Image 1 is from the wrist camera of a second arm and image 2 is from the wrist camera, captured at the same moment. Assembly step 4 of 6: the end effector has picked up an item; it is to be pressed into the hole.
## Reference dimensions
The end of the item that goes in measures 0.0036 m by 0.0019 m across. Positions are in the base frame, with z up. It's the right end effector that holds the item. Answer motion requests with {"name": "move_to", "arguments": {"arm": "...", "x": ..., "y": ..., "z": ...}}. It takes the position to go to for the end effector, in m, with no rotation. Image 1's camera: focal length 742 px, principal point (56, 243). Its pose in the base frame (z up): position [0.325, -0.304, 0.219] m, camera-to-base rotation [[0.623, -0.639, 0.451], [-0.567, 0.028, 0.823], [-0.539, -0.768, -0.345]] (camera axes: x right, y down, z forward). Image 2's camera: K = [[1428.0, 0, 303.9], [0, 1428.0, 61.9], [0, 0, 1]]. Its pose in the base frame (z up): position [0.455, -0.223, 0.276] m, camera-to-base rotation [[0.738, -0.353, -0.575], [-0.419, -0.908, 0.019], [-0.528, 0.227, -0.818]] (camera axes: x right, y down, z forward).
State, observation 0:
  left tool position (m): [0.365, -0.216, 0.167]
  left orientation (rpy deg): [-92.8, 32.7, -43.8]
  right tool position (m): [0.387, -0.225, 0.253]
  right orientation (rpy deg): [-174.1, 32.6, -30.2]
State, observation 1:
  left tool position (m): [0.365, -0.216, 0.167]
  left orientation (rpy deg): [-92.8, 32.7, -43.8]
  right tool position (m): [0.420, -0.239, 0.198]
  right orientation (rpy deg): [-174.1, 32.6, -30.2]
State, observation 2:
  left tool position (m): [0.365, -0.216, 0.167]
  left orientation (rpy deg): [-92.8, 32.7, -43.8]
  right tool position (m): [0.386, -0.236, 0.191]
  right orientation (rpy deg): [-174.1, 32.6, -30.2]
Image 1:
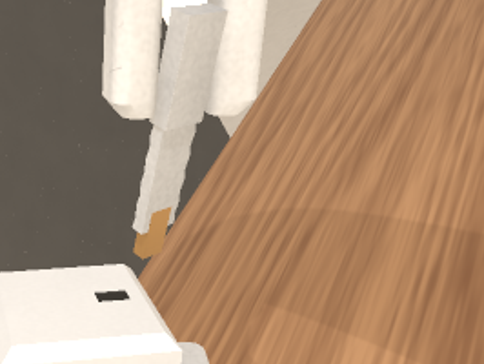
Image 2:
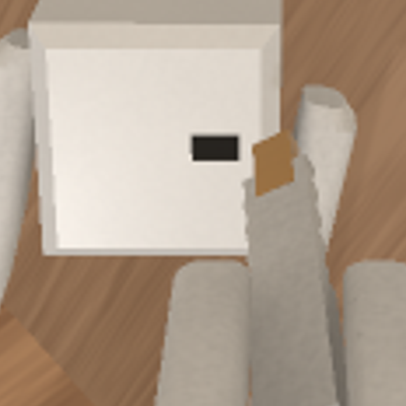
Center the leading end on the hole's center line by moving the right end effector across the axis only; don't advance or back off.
{"name": "move_to", "arguments": {"arm": "right", "x": 0.380, "y": -0.236, "z": 0.194}}

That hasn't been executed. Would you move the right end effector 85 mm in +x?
{"name": "move_to", "arguments": {"arm": "right", "x": 0.471, "y": -0.236, "z": 0.191}}
